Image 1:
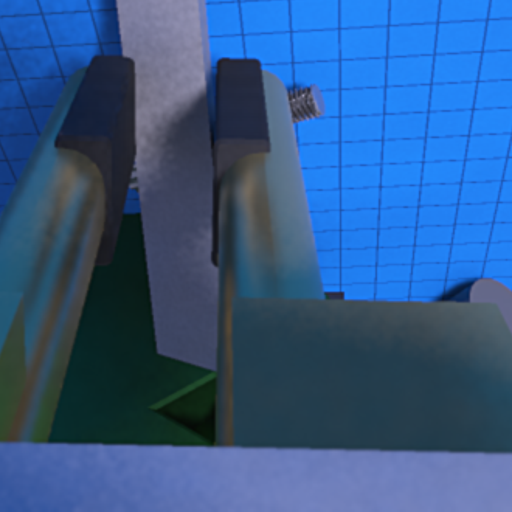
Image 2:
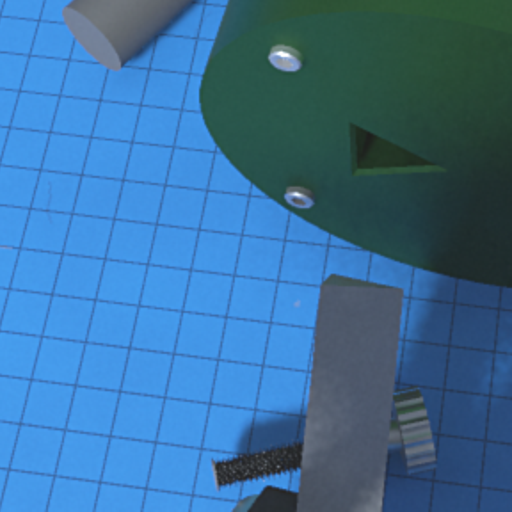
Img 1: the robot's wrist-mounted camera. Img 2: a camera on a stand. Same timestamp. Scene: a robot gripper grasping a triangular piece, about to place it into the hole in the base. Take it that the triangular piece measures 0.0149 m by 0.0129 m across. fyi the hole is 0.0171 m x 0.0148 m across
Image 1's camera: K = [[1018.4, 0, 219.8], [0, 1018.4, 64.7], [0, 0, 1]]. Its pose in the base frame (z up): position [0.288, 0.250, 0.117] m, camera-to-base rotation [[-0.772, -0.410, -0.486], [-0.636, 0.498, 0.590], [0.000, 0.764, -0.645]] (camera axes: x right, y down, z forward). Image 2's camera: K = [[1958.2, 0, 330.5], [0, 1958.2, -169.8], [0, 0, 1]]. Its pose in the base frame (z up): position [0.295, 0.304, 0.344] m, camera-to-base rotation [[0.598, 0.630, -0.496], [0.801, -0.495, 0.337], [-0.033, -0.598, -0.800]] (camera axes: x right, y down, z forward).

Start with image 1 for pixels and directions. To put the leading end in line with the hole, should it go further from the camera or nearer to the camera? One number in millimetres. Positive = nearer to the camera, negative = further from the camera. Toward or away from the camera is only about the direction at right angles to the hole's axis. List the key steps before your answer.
Image 1: leading end at (207, 350), hole at (208, 408)
Image 2: leading end at (351, 282), hole at (383, 156)
Let g be the gap along the axis, d the offset away from image 1's camera, and s the offset to the right in image 1
s ≈ -0.4 mm
In image 1 it looks 9.3 mm out along the axis: 0.37 g + 0.93 d = 9.3
In image 2 it looks 21.0 mm out along the axis: 0.9 g + 0.44 d + 0.05 s = 21.0
Solving: g = 22.9 mm, d = 0.9 mm
So: 0.9
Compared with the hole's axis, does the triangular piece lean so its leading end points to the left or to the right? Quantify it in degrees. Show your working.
Leading end at (207, 350)
50 mm back along its center line: (180, 74)
If it were straight, that would be at (210, 189)
The difference has a component of 34.9 px to the left
At about 6.94 px/mm, that's 34.9 / 6.94 = 5.0 mm
Its tail end leans asin(5.0 / 50) = 6° that way, so its leading end points to the right
So: 6° right
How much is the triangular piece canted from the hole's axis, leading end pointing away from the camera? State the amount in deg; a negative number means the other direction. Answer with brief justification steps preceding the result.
If it were straight, the triangular piece would be seen about 24° from end-on
It's seen about 56° from end-on
Its tail end leans 56 - 24 = 32° further from the camera, so its leading end points nearer to the camera
So: -32
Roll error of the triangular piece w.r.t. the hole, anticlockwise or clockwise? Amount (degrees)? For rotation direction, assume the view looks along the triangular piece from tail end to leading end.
1° clockwise
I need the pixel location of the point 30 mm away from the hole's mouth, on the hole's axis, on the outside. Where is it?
(210, 337)
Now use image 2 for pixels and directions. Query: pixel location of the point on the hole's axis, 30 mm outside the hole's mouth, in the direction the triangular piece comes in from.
(338, 318)
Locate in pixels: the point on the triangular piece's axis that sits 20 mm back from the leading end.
(338, 406)
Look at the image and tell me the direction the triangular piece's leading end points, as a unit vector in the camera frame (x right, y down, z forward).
[0.11, -0.99, 0.09]
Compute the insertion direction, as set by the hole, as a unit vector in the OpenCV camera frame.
[0.25, -0.78, 0.57]
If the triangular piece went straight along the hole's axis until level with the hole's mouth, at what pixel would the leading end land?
(385, 159)
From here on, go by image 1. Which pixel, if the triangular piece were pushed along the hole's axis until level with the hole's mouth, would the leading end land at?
(206, 403)
